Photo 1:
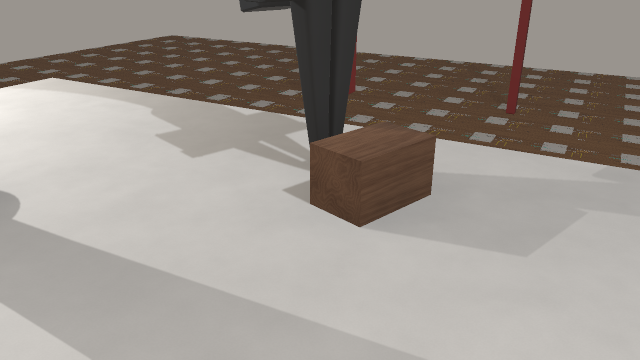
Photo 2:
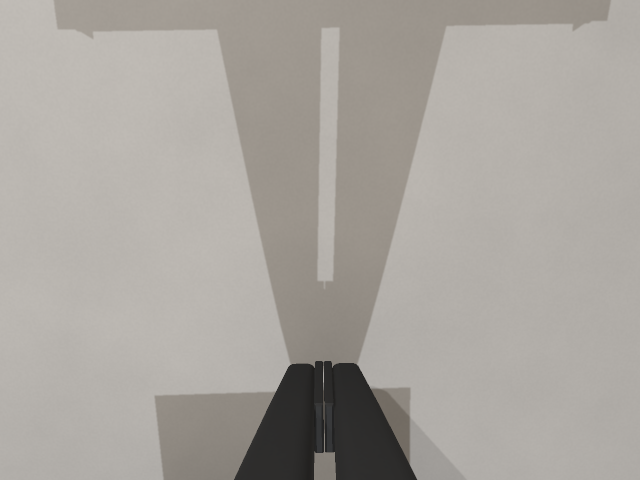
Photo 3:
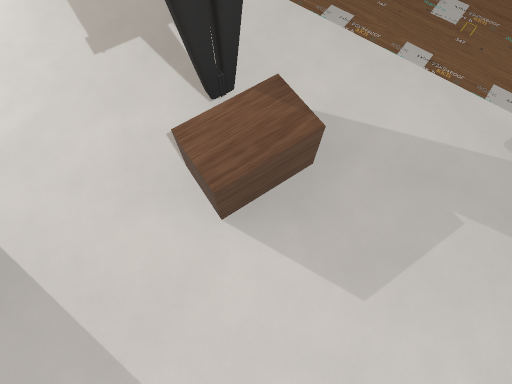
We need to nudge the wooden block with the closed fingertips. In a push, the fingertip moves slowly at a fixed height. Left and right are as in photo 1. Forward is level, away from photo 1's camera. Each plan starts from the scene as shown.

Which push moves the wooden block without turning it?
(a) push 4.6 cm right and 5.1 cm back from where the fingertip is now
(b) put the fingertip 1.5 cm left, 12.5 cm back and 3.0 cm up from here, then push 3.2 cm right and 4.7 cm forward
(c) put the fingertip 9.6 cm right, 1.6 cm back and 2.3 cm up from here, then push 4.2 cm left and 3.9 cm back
(b)
